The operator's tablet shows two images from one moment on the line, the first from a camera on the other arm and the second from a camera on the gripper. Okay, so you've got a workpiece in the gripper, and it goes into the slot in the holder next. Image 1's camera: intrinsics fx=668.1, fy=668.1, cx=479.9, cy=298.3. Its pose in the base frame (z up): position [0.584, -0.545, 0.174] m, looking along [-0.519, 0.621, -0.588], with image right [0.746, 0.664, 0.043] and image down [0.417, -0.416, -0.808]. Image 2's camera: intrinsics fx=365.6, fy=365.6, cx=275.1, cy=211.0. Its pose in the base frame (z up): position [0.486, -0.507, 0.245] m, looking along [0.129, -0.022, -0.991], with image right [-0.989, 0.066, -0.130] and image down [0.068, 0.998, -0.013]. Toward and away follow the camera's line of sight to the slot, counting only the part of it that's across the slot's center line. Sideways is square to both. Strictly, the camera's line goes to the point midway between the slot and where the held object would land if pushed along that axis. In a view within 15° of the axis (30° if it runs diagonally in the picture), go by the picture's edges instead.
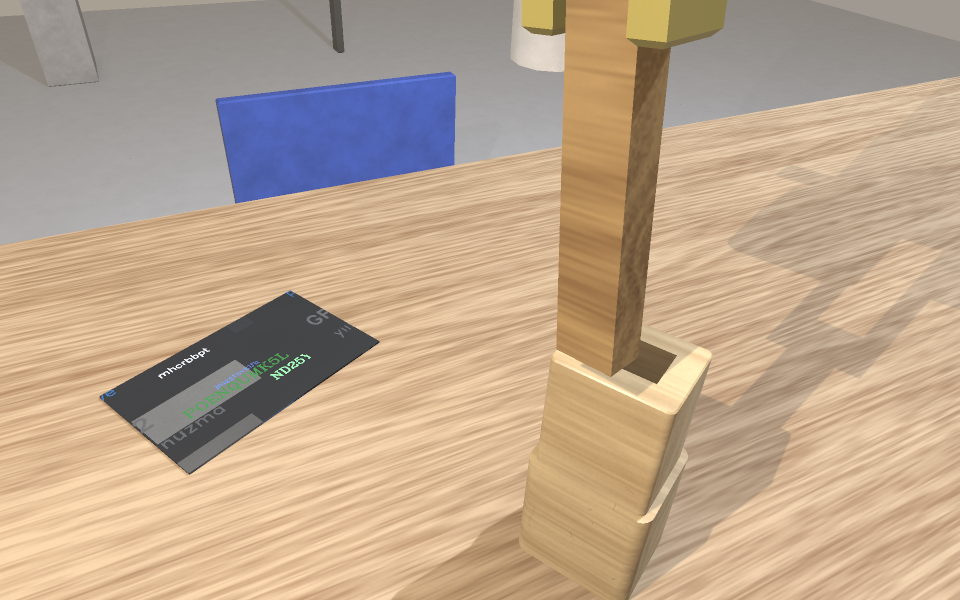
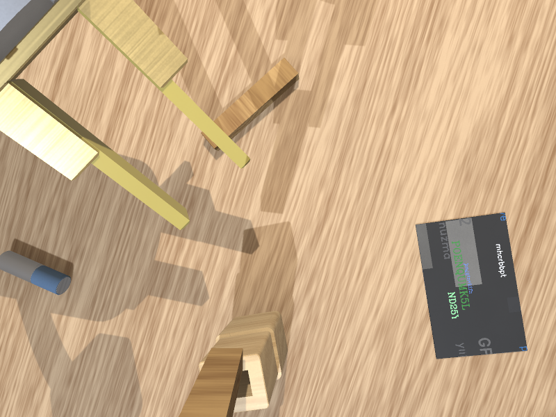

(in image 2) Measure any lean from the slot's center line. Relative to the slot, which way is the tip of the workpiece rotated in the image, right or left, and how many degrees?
Left, 7 degrees
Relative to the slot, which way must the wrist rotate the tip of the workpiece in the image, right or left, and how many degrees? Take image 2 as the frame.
Right, 7 degrees
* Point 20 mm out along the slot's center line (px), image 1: [649, 284]
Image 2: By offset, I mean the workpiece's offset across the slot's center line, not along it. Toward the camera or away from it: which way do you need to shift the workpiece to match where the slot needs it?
Away
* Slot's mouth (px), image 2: [233, 385]
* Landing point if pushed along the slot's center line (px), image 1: [590, 388]
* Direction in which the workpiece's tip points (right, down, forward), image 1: [0.03, 0.86, 0.50]
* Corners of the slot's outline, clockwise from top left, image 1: [611, 327], [677, 355], [656, 384], [588, 353]
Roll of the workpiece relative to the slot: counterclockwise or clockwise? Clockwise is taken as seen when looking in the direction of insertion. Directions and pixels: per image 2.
Clockwise
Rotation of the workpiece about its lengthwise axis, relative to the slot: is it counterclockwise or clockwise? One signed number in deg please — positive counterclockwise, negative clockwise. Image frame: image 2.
-11
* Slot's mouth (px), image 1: [632, 354]
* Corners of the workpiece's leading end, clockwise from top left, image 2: [211, 347], [243, 348], [242, 369], [211, 368]
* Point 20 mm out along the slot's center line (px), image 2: [221, 406]
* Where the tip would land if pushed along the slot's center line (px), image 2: [232, 350]
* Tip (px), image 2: [227, 358]
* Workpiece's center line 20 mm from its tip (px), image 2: [220, 378]
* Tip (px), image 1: [596, 354]
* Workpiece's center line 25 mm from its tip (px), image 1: [603, 247]
